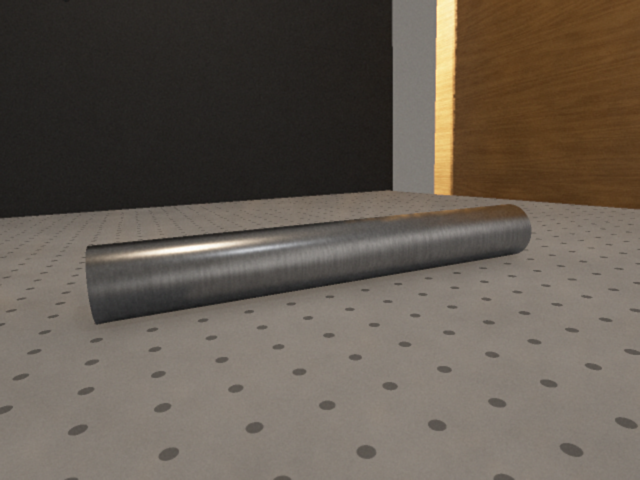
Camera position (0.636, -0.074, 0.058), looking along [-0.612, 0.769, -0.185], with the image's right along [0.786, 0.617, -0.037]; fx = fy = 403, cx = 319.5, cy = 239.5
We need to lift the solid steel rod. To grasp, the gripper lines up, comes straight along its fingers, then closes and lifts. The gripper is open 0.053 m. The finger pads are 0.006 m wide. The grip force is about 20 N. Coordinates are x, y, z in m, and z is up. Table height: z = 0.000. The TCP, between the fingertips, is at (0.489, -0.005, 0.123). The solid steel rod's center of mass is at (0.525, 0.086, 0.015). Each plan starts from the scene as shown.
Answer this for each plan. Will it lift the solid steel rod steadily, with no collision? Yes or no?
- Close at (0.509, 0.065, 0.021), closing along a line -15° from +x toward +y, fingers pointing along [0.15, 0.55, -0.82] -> No
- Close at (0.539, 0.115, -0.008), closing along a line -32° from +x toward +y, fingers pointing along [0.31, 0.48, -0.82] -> No
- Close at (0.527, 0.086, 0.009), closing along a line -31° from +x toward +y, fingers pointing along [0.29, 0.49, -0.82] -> Yes
